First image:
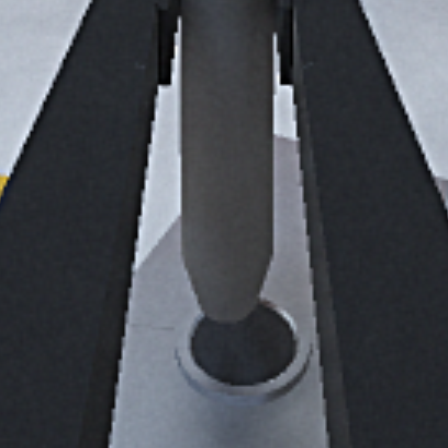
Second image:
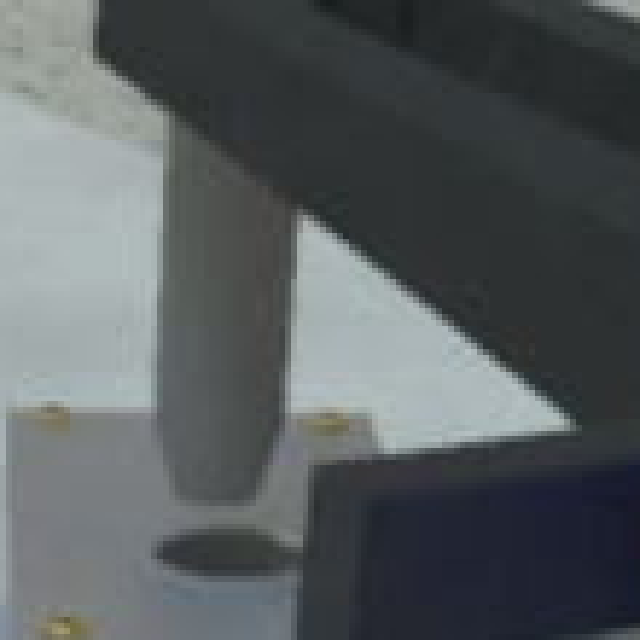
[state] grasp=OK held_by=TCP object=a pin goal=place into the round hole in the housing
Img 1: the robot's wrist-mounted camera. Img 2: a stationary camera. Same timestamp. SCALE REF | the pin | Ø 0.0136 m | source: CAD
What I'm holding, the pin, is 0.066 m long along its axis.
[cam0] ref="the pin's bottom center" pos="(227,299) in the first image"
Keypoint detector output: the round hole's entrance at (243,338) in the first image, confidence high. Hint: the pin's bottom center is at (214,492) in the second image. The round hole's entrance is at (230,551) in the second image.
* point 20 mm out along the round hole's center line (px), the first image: (243,217)
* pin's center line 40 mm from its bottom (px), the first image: (226,50)
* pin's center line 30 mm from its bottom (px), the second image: (231,204)
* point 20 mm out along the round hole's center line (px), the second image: (240,365)
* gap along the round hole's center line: 0.007 m
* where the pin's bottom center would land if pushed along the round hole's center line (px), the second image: (211,555)
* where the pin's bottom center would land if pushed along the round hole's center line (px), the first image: (227,340)
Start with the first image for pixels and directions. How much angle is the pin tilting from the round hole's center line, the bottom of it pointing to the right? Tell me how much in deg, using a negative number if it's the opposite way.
0.1
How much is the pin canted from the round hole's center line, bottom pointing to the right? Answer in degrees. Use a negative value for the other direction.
0.1
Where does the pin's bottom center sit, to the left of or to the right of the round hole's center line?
left
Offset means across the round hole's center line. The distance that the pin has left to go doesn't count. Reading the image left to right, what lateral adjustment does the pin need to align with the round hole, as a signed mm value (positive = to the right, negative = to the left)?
+2 mm
